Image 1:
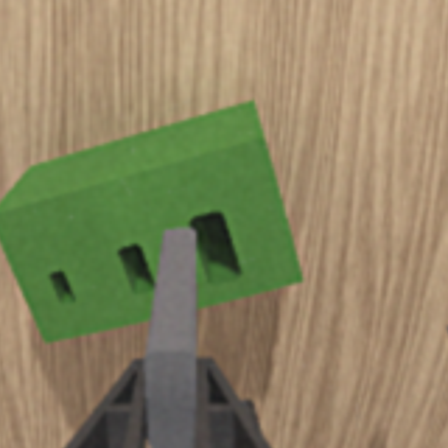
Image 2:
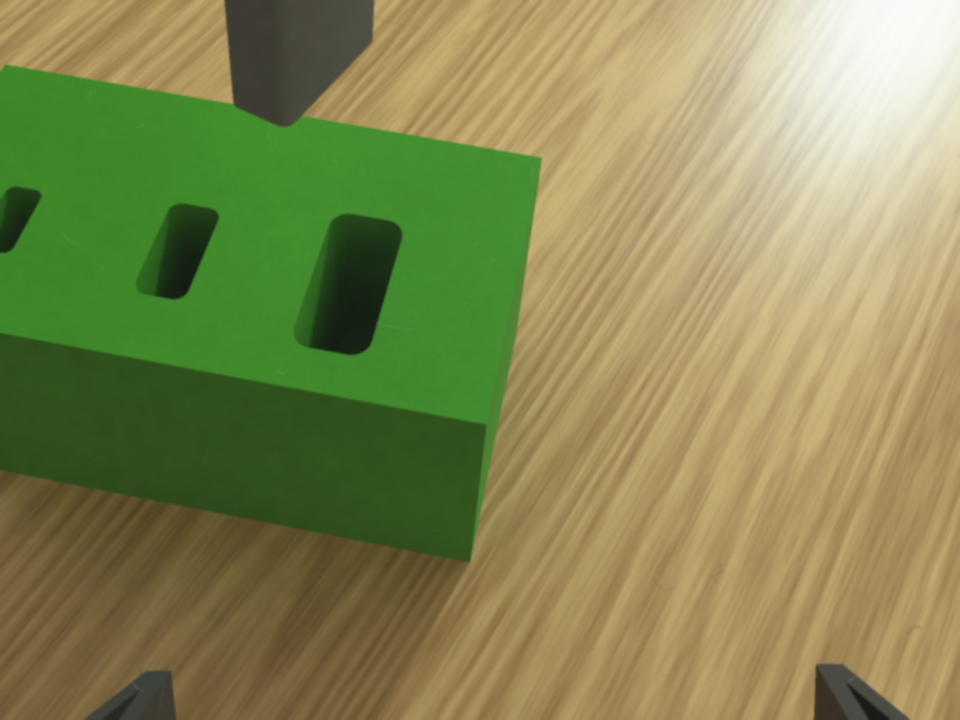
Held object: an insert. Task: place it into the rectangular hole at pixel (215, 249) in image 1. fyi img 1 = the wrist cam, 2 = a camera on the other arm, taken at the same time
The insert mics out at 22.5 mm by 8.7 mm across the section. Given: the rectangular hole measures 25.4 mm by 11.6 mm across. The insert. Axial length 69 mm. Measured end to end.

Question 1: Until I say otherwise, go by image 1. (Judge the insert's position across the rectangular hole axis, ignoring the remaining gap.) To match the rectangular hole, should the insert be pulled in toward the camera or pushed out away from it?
Pushed out

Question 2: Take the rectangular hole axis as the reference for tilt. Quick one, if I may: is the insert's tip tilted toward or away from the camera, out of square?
Away

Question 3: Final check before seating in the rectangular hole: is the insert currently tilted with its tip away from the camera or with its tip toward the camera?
It is tilted with its tip 6.0° away from the camera.

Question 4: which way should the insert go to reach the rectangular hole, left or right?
right

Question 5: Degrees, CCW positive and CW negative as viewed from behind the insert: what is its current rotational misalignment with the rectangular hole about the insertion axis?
-15.6°

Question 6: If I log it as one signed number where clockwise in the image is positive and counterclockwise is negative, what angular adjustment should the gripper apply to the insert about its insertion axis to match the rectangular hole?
-15.6°
